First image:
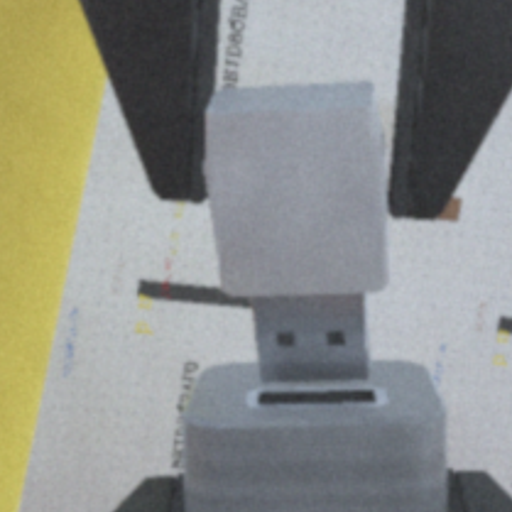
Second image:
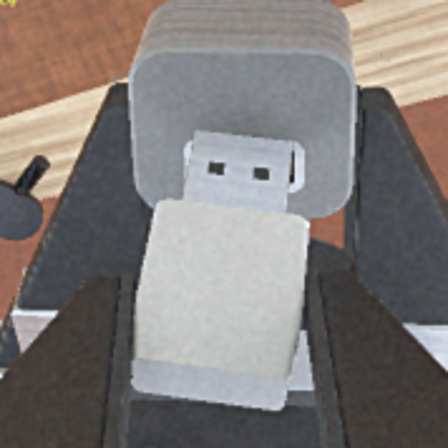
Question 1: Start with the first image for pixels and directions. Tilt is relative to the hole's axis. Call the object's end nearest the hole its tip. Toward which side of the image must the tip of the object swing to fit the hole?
Left
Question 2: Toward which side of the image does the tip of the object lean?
Right
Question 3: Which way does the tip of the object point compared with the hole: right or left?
Right
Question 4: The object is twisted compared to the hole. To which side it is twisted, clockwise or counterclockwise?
Clockwise
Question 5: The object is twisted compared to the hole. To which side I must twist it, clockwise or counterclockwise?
Counterclockwise
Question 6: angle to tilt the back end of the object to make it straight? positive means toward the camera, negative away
-20°
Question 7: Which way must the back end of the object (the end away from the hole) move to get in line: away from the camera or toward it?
Away from the camera
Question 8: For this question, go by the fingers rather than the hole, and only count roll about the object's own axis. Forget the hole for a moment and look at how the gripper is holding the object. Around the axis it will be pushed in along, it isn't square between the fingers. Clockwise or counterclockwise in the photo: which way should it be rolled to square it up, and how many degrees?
counterclockwise, 3 degrees
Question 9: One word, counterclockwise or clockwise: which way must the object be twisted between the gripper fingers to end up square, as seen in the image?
counterclockwise
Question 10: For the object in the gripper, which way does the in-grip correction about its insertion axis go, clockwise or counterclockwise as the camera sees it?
counterclockwise
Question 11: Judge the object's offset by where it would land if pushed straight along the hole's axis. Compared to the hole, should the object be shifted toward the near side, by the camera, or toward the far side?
Toward the near side, 4 mm.
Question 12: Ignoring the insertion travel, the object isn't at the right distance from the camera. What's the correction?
Bring it closer to the camera.
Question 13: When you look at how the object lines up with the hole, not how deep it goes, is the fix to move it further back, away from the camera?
No
